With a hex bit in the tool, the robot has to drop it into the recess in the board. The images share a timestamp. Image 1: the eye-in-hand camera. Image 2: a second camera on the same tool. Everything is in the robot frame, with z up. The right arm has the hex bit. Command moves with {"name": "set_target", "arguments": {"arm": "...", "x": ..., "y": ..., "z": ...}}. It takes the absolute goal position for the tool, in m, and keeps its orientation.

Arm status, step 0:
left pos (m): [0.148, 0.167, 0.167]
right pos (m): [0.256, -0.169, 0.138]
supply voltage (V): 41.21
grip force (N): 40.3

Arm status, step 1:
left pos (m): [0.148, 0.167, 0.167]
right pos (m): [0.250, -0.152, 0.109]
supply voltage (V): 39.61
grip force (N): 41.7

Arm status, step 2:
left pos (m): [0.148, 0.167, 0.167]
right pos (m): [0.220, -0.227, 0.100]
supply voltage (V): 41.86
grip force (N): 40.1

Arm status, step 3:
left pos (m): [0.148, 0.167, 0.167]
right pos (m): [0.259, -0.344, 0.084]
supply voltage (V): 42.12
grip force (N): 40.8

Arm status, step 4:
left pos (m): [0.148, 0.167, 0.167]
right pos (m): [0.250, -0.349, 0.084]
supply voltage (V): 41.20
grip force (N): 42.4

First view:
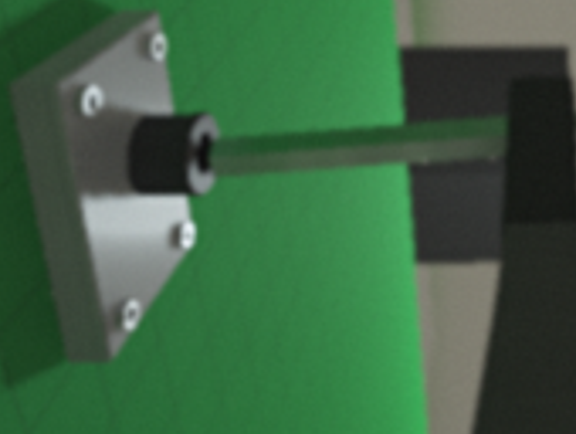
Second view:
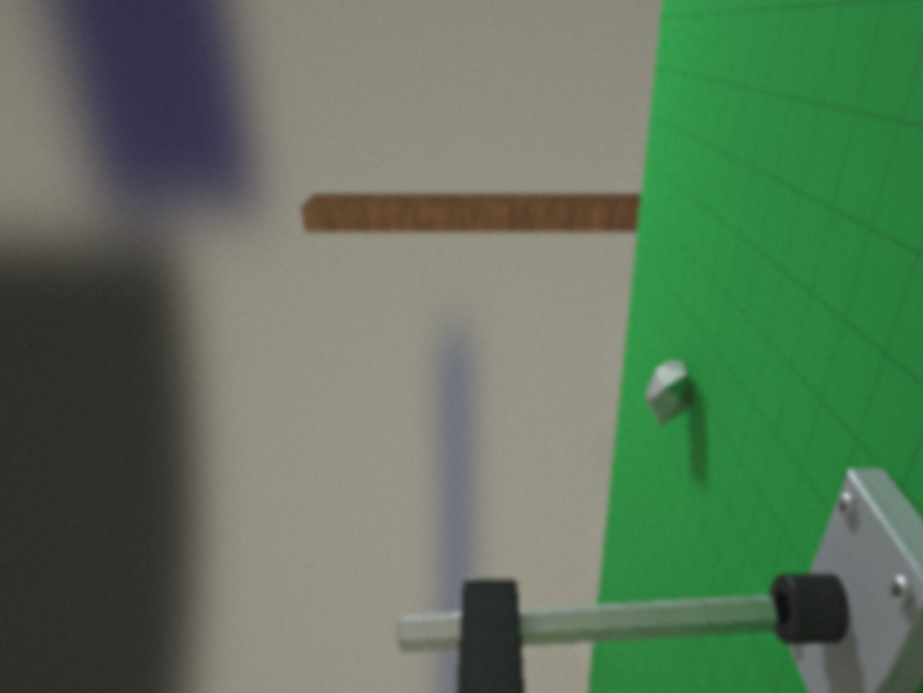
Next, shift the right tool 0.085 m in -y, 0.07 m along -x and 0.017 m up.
{"name": "set_target", "arguments": {"arm": "right", "x": 0.180, "y": -0.434, "z": 0.101}}
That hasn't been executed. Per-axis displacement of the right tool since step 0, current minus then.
[-0.006, -0.180, -0.054]
